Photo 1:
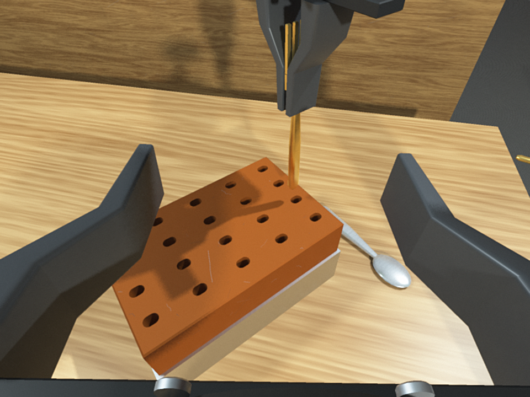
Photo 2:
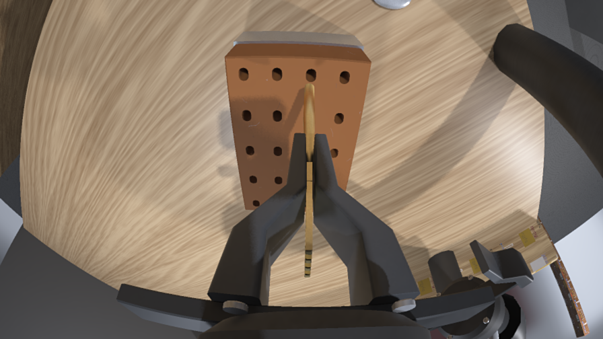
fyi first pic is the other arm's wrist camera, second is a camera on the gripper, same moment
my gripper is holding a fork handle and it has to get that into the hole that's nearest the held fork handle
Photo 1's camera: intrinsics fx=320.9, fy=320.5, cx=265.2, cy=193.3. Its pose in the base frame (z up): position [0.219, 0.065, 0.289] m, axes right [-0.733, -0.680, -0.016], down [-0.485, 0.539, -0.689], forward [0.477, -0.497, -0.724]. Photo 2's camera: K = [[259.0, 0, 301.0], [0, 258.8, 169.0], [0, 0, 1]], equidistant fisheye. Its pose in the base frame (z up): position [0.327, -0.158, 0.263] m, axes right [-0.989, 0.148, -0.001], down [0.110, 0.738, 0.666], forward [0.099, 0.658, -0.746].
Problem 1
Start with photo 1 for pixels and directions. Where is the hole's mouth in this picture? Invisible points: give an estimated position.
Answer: [296, 199]

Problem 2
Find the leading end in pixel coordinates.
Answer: [293, 187]

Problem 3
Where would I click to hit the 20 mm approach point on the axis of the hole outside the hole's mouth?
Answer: [297, 182]

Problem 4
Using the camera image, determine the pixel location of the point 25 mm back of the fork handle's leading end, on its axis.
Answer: [294, 164]

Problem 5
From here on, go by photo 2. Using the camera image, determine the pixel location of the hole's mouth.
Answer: [311, 75]

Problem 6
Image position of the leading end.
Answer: [309, 87]

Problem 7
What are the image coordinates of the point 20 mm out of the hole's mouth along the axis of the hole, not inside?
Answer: [312, 86]

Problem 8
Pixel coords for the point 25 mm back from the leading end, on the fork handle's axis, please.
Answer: [309, 103]

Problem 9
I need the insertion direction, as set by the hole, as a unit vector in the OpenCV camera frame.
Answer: [0.00, -0.67, 0.75]

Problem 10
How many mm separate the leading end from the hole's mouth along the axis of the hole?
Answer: 15.4 mm

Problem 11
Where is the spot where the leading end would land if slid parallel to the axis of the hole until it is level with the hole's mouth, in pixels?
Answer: [308, 79]

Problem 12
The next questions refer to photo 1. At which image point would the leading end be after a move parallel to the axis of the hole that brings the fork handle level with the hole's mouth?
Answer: [292, 199]

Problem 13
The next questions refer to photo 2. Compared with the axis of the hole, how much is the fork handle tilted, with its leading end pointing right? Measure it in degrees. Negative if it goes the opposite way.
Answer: 1

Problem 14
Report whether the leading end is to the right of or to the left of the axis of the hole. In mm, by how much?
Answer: 1.9 mm left

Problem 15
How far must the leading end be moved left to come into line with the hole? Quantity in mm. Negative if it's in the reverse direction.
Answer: -1.9

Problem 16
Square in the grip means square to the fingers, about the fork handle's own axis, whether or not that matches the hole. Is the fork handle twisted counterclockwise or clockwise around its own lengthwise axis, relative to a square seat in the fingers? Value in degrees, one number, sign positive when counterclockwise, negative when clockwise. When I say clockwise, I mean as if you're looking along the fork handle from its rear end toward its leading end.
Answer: 2

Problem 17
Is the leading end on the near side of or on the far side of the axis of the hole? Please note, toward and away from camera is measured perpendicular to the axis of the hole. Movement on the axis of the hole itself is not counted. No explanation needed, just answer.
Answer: Far side

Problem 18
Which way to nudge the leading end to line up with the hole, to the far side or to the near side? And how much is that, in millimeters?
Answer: 2.8 mm to the near side

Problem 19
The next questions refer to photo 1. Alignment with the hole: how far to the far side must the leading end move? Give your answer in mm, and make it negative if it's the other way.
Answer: 1.0
